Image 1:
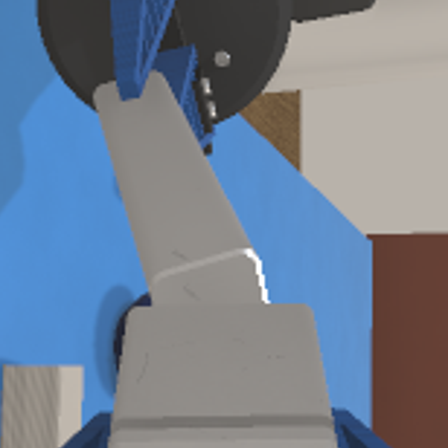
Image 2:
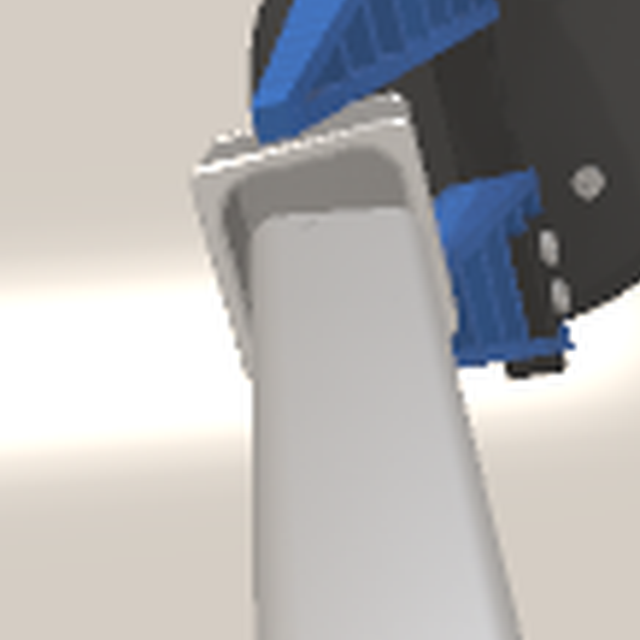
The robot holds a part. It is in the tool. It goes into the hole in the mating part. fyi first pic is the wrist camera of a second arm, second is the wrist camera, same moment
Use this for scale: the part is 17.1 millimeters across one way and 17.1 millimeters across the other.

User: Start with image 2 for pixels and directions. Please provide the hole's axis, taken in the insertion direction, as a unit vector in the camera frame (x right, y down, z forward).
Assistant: [0.00, -0.29, 0.96]
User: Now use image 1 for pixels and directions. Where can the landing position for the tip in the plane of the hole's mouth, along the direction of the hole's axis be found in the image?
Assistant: (213, 368)
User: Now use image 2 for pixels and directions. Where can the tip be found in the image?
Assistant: (340, 290)
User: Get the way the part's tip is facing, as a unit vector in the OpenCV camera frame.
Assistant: [-0.06, -0.47, 0.88]
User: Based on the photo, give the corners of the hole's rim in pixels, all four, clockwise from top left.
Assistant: (212, 188), (392, 141), (436, 320), (261, 364)
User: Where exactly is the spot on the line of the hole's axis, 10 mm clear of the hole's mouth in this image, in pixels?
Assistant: (323, 273)
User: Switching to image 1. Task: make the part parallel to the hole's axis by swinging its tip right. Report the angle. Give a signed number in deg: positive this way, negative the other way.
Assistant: -12
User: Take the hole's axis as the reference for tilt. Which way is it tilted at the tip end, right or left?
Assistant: right
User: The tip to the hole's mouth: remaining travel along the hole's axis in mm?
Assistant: 15.7 mm
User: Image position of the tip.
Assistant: (213, 308)
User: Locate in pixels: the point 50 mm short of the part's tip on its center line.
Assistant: (161, 176)
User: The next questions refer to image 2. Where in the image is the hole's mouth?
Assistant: (326, 255)
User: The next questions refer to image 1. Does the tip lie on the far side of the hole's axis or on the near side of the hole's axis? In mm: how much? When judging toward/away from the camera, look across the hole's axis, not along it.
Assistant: Near side, 1.6 mm
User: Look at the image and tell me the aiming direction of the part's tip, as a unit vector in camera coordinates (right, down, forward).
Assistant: [0.21, 0.52, -0.83]
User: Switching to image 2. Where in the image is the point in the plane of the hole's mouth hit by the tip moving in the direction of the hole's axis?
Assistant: (342, 261)
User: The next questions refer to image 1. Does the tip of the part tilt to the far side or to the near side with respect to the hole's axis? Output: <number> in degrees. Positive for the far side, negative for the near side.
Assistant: +1
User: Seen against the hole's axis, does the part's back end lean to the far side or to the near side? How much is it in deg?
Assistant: Near side, 1°
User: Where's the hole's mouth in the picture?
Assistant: (221, 378)
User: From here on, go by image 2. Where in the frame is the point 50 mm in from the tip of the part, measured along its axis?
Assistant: (371, 550)
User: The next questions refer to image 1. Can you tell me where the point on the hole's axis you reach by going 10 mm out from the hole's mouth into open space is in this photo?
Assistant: (220, 337)
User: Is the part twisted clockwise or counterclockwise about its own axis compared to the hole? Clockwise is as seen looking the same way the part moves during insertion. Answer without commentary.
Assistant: Clockwise
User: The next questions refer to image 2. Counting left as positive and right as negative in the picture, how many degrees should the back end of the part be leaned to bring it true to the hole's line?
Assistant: 4°
